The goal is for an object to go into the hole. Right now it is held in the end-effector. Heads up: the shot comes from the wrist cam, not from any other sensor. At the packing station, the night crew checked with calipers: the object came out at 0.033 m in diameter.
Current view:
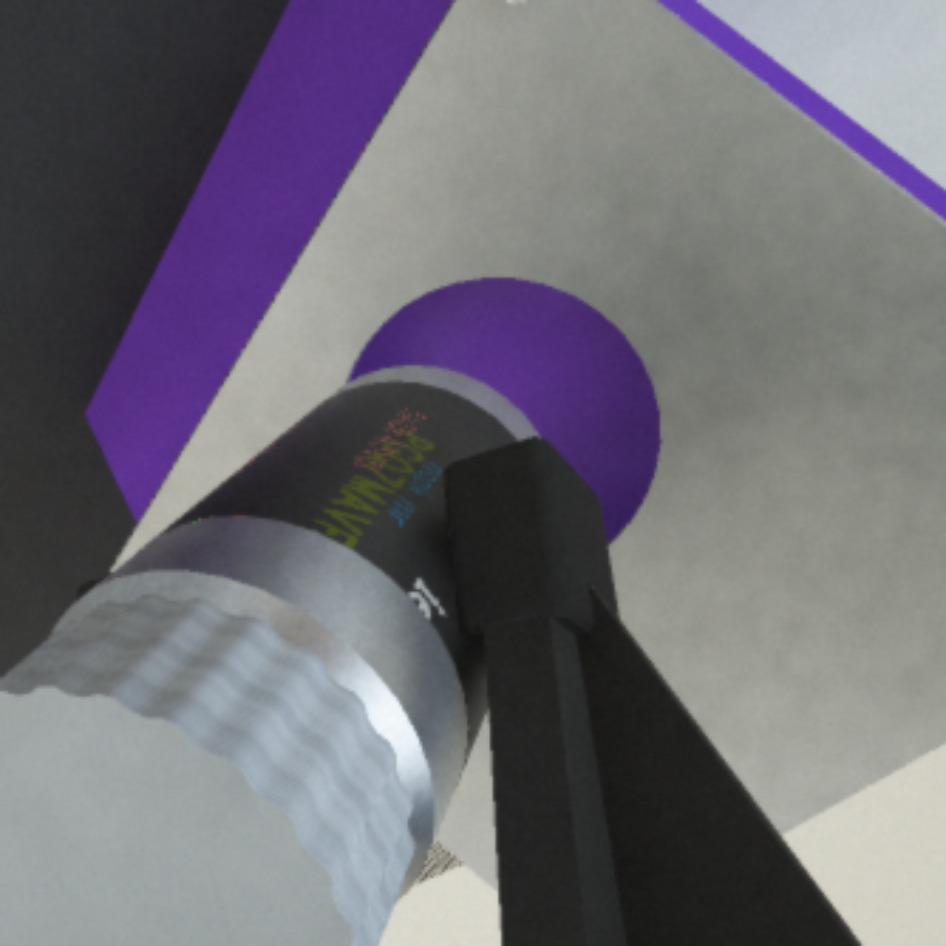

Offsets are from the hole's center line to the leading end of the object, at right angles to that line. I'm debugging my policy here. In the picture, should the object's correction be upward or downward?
Upward

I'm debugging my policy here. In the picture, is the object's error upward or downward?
Downward
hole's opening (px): (487, 442)
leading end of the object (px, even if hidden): (420, 496)
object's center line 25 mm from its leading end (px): (354, 585)
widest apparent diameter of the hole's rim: 322 px
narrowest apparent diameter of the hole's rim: 305 px
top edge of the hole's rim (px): (512, 278)
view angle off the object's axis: 26.2°
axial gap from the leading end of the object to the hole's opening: 15.3 mm
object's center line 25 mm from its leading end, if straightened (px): (353, 586)
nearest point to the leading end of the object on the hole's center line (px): (459, 484)
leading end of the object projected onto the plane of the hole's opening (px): (451, 455)
